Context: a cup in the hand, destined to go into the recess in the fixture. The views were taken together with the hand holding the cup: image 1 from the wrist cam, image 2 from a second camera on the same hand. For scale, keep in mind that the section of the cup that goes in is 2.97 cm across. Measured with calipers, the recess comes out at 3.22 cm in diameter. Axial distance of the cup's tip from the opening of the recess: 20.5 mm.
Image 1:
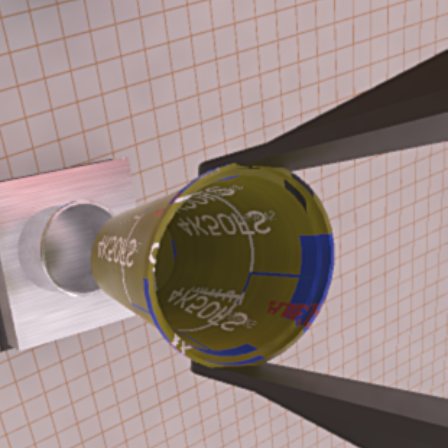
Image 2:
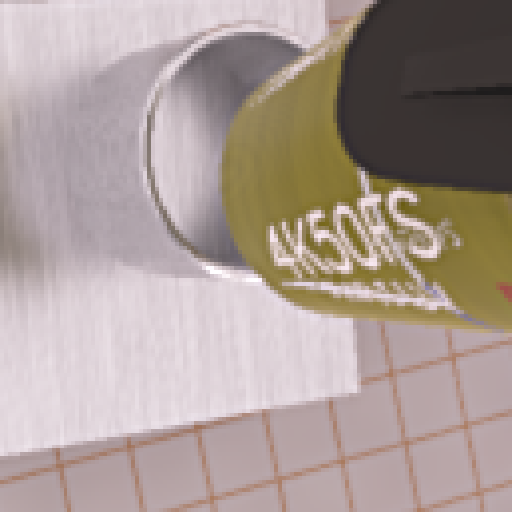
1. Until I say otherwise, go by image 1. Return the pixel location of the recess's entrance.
(85, 248)
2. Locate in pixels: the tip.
(134, 257)
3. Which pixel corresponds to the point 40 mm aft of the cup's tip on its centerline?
(218, 266)
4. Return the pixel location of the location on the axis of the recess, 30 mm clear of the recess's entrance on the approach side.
(135, 247)
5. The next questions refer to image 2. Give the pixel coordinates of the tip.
(332, 189)
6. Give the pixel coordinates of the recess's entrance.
(256, 151)
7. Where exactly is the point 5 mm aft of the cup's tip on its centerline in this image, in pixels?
(359, 182)
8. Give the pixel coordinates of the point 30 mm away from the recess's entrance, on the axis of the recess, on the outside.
(414, 133)
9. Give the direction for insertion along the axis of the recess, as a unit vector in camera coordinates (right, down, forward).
[-0.34, 0.01, 0.94]
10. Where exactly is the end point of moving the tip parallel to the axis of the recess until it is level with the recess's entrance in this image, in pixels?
(233, 195)
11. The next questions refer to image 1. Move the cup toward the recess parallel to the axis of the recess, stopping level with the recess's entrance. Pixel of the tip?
(100, 256)
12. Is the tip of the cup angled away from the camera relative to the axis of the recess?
yes
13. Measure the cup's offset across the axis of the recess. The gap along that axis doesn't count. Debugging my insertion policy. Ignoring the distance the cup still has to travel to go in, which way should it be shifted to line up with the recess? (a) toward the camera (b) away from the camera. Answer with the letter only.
a
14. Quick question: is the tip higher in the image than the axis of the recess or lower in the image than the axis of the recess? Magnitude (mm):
lower, 3 mm
